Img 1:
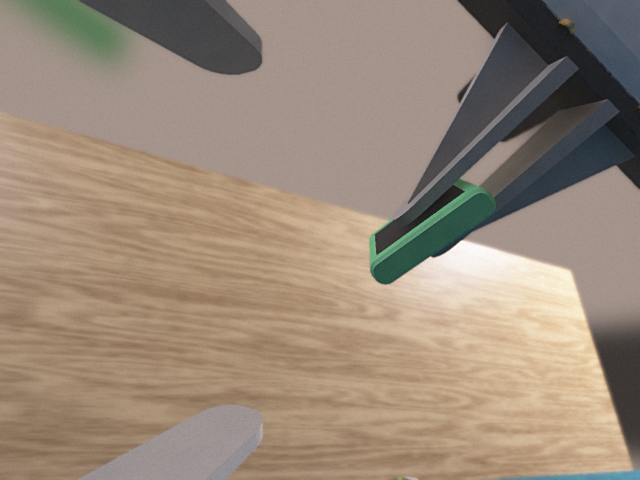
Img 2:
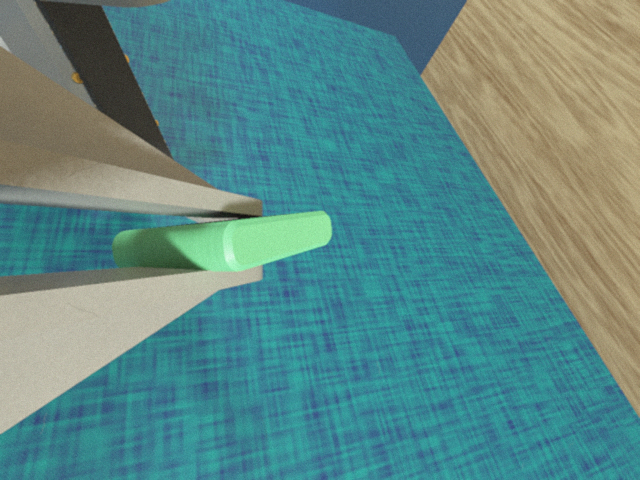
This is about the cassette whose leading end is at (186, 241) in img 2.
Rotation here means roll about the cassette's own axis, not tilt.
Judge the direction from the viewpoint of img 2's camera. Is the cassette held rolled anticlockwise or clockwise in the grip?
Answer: anticlockwise
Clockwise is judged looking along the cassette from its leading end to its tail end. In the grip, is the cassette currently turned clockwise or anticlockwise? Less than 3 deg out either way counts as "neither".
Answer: clockwise
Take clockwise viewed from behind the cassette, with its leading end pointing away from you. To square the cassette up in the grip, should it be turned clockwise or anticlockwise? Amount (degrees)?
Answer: 7 deg clockwise
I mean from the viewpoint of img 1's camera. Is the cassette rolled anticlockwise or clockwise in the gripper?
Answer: clockwise
